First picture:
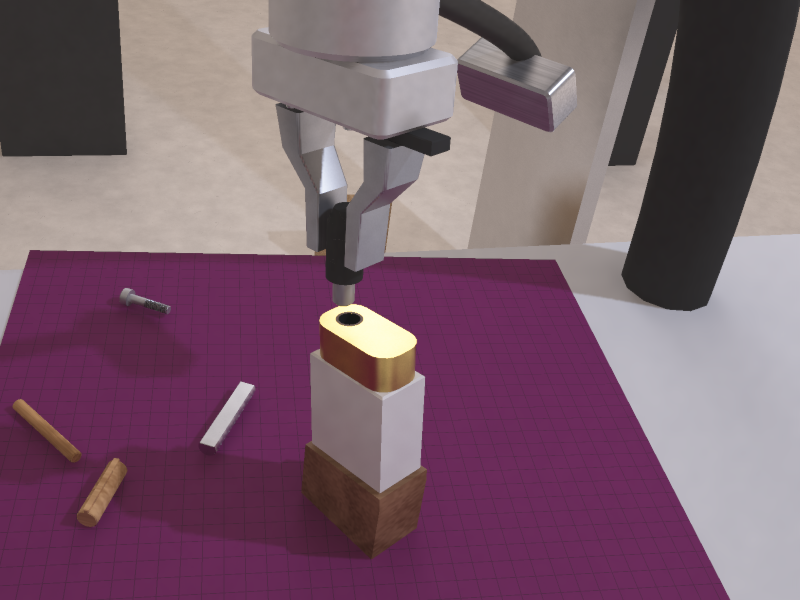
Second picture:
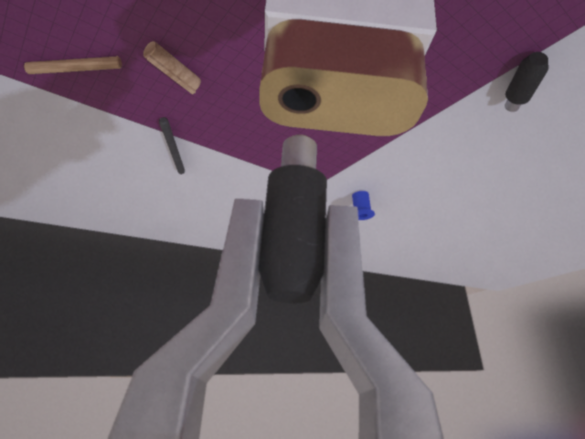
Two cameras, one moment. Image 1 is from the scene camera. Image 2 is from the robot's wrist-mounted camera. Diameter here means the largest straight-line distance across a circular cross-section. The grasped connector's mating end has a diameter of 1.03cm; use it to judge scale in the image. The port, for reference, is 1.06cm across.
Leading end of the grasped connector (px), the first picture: (343, 302)
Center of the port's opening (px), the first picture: (349, 318)
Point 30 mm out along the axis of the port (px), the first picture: (349, 263)
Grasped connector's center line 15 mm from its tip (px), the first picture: (344, 274)
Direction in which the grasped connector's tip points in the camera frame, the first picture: [-0.06, 0.87, 0.49]
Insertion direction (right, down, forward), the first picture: [-0.03, 0.86, 0.51]
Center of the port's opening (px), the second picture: (299, 99)
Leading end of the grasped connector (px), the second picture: (300, 142)
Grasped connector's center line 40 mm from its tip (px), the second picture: (291, 265)
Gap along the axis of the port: 12 mm
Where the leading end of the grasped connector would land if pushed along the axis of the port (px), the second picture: (302, 111)
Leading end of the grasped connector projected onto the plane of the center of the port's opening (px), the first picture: (343, 324)
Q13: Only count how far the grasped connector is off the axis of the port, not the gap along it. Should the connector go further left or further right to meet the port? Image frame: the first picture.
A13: right
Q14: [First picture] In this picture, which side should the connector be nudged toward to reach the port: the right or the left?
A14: It should be nudged toward the right.
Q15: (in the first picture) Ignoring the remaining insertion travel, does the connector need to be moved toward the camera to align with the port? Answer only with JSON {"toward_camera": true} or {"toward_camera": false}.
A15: {"toward_camera": false}
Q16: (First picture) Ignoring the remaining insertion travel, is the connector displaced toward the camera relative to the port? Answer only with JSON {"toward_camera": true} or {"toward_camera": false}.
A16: {"toward_camera": true}
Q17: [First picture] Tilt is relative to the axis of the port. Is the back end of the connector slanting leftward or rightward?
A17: It slants rightward.
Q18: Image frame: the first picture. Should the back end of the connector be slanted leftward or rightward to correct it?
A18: It should be slanted leftward.
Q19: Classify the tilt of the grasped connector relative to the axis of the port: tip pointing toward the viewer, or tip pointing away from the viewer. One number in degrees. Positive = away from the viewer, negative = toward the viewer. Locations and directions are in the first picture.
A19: -1.0
